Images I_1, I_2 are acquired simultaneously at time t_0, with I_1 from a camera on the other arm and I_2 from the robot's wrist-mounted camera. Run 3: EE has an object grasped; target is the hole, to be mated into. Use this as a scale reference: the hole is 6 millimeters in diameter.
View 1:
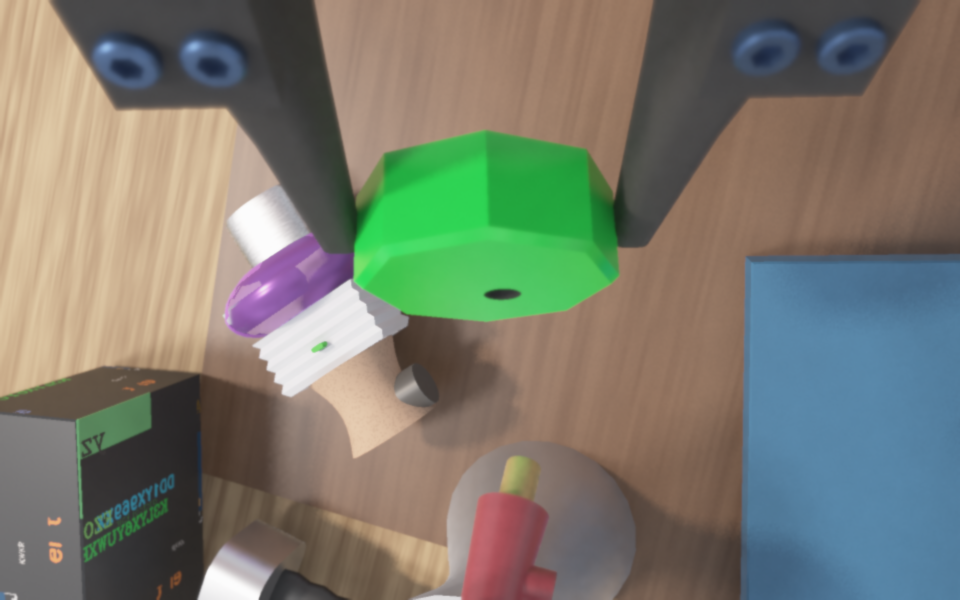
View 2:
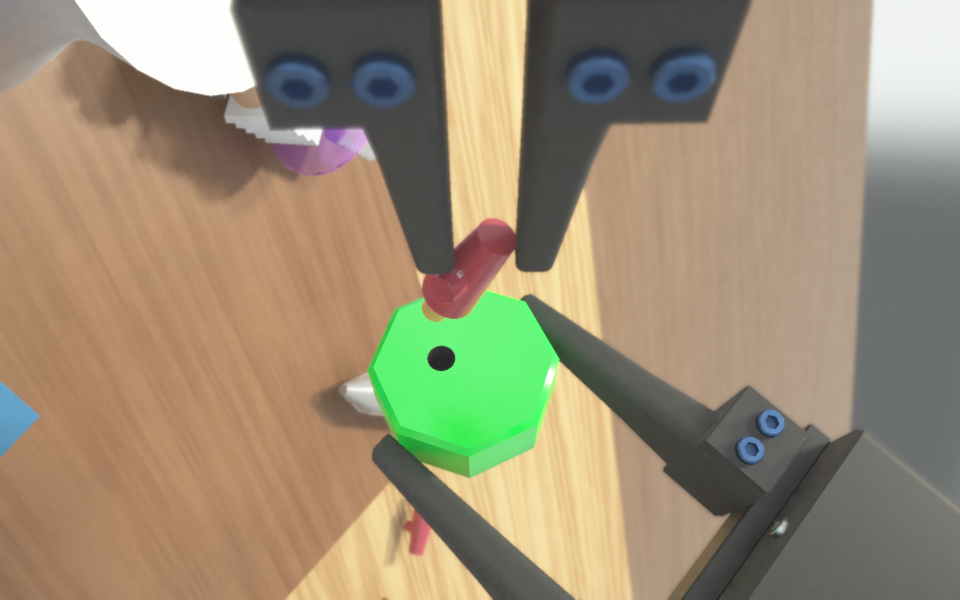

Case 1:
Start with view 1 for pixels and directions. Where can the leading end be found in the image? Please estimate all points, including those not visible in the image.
(524, 464)

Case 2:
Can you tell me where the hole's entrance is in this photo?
(502, 294)

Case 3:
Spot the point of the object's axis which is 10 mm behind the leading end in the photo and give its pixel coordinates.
(509, 526)

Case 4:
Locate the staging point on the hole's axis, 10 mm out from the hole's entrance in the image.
(504, 353)

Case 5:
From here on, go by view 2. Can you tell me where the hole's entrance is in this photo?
(441, 358)

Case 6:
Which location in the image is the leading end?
(434, 310)

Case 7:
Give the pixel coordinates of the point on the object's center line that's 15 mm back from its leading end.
(465, 273)

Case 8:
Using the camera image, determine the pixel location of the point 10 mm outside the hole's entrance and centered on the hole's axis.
(439, 337)

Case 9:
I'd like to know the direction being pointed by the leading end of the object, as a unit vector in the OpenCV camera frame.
[-0.41, 0.44, 0.80]

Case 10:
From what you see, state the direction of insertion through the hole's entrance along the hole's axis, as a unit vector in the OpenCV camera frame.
[0.00, 0.49, 0.87]

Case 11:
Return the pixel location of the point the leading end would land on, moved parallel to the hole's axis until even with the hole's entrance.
(440, 371)

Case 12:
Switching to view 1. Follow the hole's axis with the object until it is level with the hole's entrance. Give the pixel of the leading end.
(517, 290)

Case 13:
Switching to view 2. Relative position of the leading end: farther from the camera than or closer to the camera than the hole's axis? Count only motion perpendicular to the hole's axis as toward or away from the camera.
closer

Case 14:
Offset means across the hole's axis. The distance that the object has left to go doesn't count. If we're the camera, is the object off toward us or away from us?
toward us

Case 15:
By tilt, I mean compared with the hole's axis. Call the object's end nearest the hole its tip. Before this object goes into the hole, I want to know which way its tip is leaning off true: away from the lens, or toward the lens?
Away from the lens

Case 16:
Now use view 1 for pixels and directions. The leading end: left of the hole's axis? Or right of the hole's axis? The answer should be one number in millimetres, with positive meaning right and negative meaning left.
2.5

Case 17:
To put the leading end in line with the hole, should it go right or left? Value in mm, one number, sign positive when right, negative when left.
-2.5
